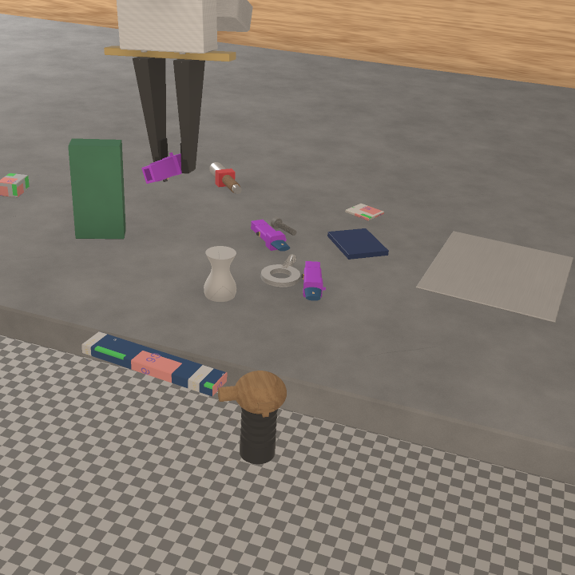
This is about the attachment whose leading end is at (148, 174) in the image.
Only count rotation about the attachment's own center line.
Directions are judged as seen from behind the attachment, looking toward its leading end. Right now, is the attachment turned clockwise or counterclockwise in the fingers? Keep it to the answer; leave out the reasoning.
clockwise

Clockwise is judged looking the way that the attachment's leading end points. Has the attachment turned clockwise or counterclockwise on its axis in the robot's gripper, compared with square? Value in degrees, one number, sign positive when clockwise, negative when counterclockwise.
18

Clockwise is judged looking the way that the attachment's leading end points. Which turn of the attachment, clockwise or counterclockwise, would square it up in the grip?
counterclockwise

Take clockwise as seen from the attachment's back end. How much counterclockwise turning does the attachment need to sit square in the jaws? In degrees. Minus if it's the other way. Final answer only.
18

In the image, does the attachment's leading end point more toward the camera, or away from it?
toward
